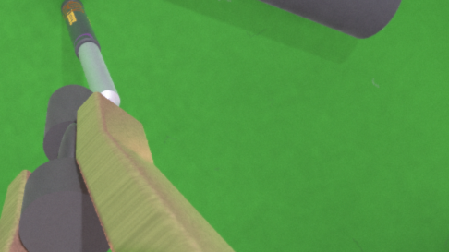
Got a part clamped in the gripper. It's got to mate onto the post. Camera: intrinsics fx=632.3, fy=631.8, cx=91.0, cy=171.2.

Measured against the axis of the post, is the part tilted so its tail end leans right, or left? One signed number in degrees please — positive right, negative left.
-8
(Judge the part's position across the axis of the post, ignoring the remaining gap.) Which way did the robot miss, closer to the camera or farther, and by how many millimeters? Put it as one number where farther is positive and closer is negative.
-4.6 mm
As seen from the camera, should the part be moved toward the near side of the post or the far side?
far
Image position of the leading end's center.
(73, 107)
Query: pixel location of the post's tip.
(108, 104)
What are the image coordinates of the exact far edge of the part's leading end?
(81, 129)
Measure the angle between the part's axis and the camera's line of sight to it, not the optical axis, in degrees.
28
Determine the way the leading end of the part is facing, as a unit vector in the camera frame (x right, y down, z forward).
[0.00, -0.56, 0.83]
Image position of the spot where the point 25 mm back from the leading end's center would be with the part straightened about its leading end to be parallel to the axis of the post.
(85, 150)
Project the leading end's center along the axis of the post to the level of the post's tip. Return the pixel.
(72, 101)
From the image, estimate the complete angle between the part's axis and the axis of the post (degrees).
8
